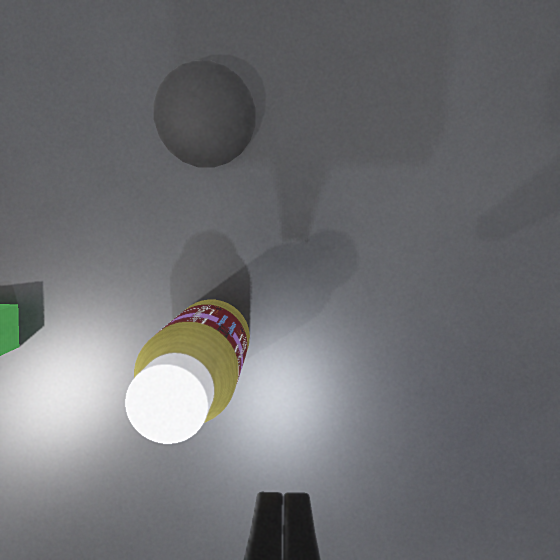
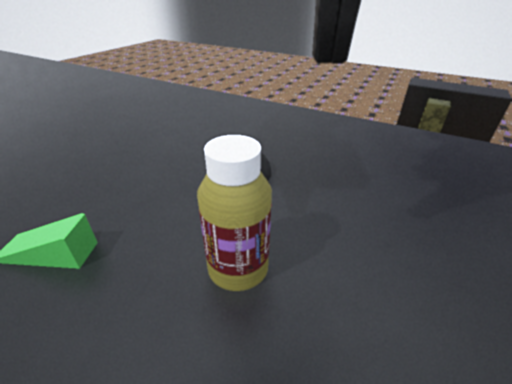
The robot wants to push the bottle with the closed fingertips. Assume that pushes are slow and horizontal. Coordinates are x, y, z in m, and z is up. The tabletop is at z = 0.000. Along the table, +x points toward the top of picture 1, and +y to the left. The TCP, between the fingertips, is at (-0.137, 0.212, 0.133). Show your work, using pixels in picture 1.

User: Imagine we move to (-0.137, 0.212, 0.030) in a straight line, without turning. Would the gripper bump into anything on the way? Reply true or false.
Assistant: Path of the gripper's tip: (283, 507) to (285, 368)
Height above the table: 0.133 m to 0.030 m
Nothing is in the way.
Answer: false
